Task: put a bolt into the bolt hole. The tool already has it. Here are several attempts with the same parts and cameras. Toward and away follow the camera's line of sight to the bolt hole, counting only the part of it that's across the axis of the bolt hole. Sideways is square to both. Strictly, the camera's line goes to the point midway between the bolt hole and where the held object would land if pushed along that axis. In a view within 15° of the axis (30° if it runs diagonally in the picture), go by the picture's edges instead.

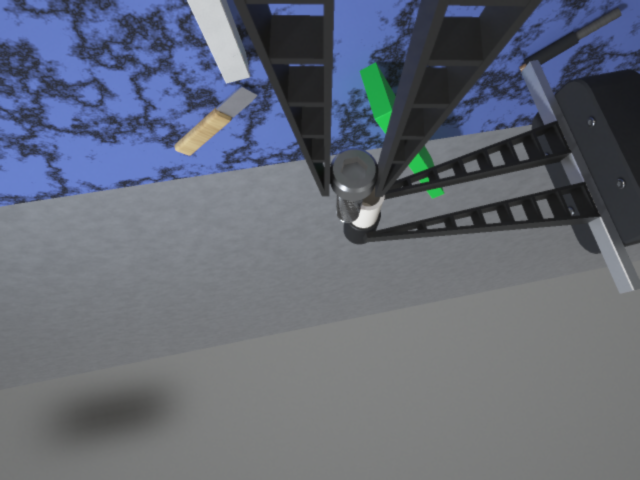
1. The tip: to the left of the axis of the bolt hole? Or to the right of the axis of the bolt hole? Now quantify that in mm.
6.7 mm left
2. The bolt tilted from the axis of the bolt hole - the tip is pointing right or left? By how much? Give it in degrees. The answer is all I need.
0.0°
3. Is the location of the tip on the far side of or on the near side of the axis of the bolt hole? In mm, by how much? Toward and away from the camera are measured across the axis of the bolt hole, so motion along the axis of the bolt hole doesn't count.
9.2 mm to the near side
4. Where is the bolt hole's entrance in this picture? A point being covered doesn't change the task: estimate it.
[368, 194]

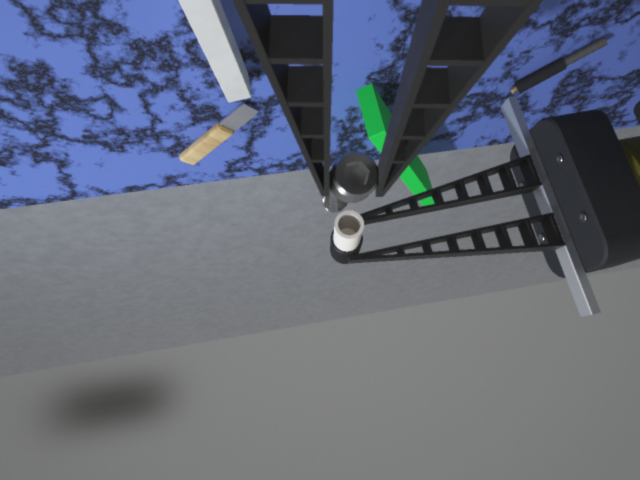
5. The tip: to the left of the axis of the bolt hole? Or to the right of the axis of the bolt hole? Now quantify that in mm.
7.8 mm left
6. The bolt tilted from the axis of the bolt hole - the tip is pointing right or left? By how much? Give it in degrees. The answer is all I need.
9.4° left
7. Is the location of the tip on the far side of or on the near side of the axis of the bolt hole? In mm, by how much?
1.8 mm to the far side
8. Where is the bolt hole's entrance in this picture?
[349, 224]

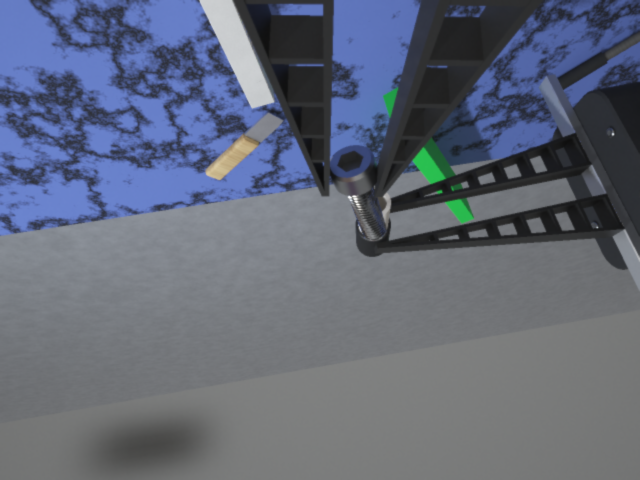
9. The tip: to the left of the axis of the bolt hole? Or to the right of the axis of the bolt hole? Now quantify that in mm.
0.8 mm right
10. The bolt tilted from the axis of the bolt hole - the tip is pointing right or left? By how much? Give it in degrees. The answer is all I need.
12.5° right
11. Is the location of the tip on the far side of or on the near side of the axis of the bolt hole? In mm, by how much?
14.2 mm to the near side
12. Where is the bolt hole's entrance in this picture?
[374, 202]

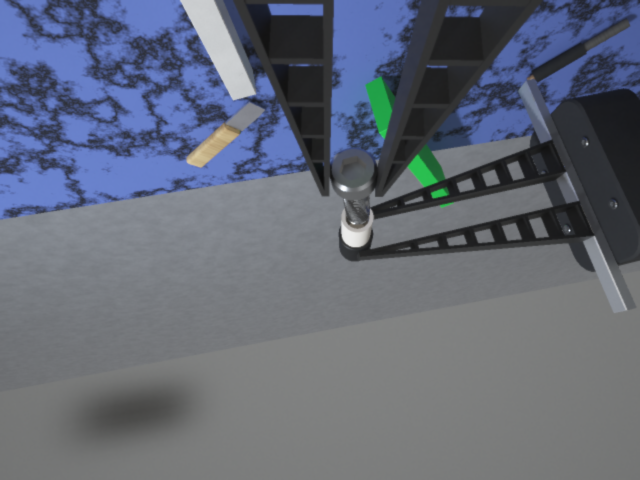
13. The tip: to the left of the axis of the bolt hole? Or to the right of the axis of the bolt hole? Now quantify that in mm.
0.1 mm right
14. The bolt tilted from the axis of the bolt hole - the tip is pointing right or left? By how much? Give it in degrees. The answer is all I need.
3.9° right
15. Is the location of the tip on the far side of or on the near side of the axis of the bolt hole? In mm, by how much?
1.4 mm to the near side
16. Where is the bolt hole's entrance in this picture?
[357, 217]

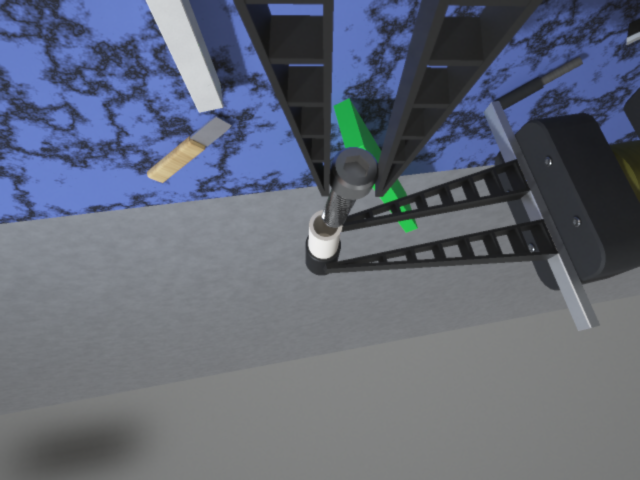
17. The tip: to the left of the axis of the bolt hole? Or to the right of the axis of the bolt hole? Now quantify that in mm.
2.7 mm right
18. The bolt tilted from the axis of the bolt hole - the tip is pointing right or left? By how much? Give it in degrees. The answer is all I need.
6.2° left
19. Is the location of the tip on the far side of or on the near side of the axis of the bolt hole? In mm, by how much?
2.7 mm to the far side
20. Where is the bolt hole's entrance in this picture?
[325, 225]

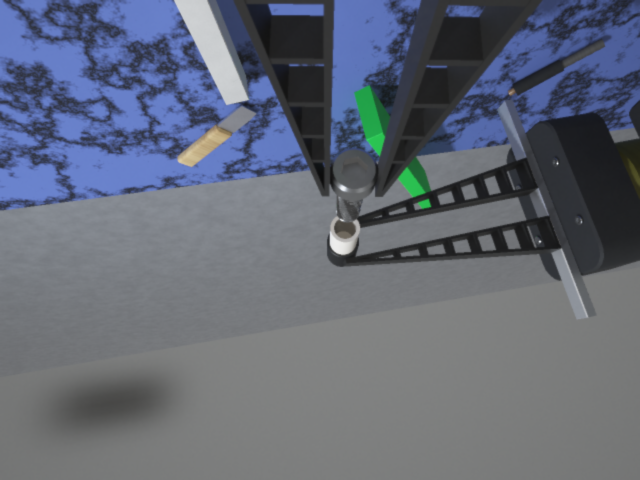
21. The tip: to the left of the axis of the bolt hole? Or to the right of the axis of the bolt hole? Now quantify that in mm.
0.0 mm
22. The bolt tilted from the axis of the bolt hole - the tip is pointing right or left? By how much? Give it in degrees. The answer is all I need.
0.0°
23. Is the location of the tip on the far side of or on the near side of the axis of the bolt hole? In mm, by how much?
0.0 mm
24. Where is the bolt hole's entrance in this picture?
[345, 228]

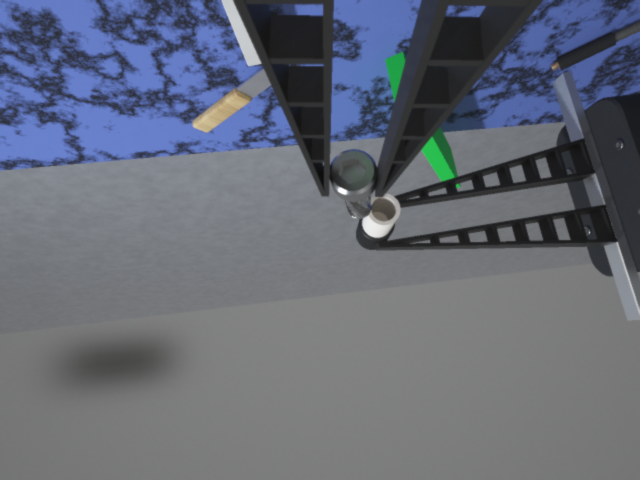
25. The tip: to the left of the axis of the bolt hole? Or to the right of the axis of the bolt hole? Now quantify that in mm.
9.5 mm left
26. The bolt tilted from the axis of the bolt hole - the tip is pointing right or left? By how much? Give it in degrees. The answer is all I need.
6.8° right
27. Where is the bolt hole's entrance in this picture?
[383, 209]

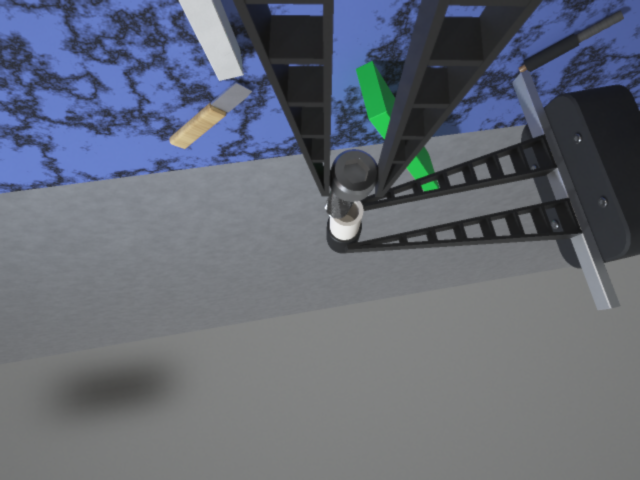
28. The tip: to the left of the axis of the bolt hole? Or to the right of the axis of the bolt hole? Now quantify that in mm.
4.3 mm left
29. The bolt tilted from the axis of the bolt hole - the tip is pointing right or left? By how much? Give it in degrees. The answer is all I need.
6.9° left
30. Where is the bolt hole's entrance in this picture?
[346, 210]
